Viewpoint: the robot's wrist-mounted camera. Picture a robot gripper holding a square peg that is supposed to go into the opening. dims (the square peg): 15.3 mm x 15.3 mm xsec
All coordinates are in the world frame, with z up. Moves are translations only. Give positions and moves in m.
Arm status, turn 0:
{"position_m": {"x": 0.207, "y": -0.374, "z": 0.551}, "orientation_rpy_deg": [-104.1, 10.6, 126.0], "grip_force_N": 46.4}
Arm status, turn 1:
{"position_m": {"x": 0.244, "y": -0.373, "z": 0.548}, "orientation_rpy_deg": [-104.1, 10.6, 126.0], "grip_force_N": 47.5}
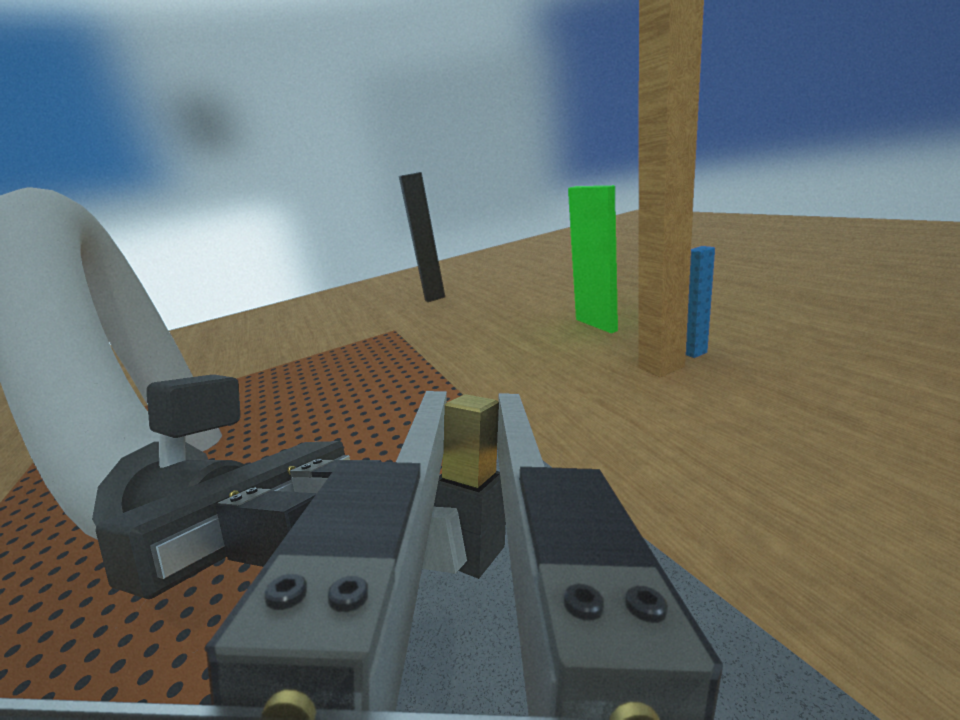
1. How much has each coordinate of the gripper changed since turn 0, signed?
{"x": 0.037, "y": 0.001, "z": -0.003}

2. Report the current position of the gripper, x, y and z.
{"x": 0.244, "y": -0.373, "z": 0.548}
